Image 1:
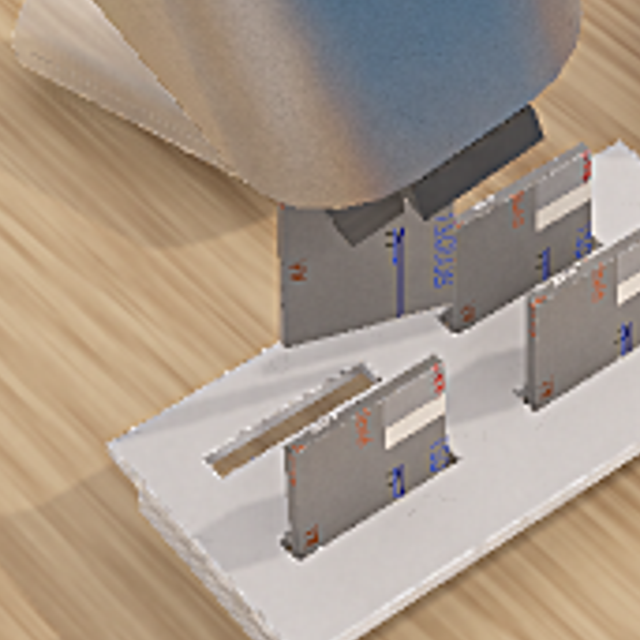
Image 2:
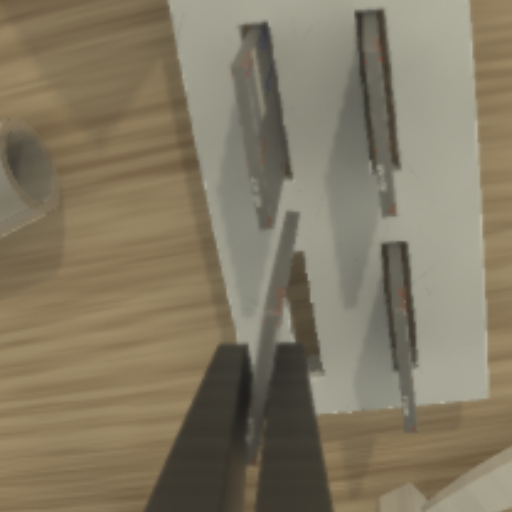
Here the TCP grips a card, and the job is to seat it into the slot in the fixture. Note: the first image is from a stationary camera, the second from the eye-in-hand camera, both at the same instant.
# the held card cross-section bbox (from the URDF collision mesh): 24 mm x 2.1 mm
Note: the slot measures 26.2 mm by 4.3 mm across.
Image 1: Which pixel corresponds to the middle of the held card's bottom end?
[366, 322]

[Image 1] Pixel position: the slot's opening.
[292, 418]

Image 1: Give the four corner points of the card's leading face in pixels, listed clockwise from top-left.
[279, 339], [446, 295], [452, 305], [284, 350]

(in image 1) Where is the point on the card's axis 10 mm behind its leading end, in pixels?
[366, 269]

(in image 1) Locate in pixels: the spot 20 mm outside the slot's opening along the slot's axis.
[285, 318]

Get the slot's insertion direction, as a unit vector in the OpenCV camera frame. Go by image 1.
[0.01, 0.78, 0.63]

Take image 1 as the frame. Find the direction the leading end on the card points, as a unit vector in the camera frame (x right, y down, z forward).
[-0.03, 0.80, 0.60]

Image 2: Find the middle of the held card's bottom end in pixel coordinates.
[281, 280]

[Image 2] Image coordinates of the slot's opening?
[301, 319]

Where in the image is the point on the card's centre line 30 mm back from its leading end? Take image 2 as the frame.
[261, 385]

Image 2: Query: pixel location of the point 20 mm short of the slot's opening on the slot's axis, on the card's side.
[295, 388]

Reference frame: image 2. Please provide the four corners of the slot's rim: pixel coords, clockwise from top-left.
[277, 254], [303, 251], [324, 377], [300, 380]

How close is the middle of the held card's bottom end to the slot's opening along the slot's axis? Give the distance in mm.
9 mm

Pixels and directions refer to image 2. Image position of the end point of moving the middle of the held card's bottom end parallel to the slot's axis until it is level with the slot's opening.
[285, 253]

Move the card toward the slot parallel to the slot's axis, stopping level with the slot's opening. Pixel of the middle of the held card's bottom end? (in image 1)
[368, 366]

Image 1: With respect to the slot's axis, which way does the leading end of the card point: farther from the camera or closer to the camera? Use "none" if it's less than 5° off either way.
none

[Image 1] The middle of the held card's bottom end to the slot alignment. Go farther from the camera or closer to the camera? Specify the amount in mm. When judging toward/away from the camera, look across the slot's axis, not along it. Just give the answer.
closer, 8 mm

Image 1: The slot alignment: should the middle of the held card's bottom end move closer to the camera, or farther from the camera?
closer

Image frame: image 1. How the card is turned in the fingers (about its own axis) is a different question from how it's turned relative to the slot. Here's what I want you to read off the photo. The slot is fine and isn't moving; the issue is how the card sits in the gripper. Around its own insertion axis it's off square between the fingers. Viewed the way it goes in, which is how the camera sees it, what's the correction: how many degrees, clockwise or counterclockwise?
12 degrees counterclockwise

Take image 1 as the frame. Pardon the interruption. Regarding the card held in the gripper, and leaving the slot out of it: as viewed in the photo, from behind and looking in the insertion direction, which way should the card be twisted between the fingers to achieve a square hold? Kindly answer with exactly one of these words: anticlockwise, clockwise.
anticlockwise

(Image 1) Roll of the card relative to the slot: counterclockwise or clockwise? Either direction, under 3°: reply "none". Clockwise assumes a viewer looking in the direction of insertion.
clockwise

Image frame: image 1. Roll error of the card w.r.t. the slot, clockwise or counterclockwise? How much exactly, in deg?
clockwise, 17°
